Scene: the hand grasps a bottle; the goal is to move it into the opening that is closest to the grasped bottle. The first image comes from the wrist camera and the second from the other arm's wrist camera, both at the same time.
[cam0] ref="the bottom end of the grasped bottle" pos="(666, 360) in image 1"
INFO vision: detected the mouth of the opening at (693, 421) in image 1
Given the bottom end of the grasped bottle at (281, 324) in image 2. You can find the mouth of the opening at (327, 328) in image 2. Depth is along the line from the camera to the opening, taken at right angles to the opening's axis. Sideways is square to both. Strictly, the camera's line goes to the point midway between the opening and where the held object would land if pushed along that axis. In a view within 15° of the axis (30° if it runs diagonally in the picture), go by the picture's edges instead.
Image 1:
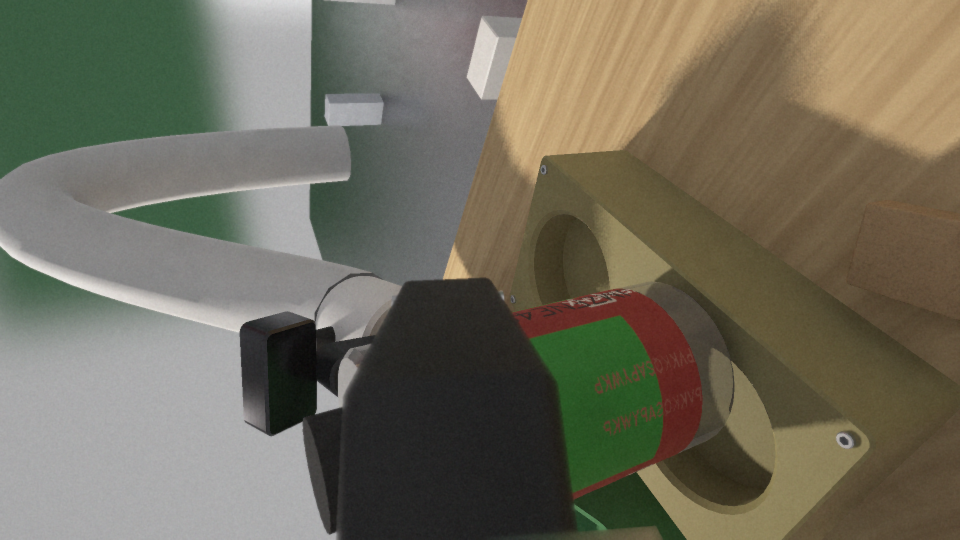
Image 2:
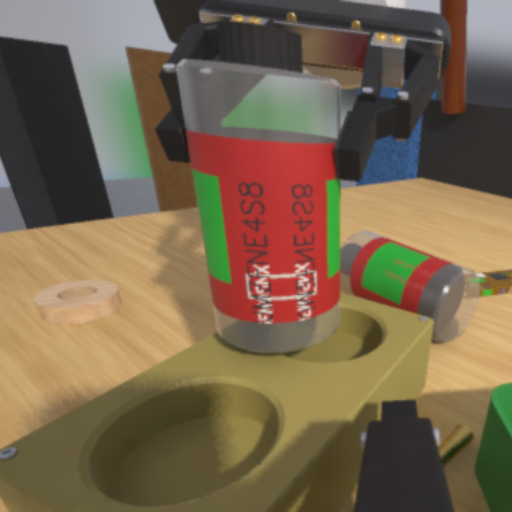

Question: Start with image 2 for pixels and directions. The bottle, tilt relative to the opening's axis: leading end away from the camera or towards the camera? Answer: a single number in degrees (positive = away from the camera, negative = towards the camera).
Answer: -1
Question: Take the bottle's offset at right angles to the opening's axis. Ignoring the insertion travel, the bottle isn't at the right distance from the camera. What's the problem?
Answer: It's too close to the camera.
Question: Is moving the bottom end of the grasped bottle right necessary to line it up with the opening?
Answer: Yes
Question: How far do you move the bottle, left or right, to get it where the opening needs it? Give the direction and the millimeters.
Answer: 21.6 mm right
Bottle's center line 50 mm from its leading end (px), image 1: (542, 401)
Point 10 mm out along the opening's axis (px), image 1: (671, 430)
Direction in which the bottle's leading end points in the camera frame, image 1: [0.88, -0.16, 0.45]
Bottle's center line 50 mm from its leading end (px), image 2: (273, 219)
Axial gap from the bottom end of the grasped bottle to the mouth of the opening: 5.1 mm
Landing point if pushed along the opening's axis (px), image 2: (281, 334)
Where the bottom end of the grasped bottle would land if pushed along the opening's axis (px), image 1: (677, 357)
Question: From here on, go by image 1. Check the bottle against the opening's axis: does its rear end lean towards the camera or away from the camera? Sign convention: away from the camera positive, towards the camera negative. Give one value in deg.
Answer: -1
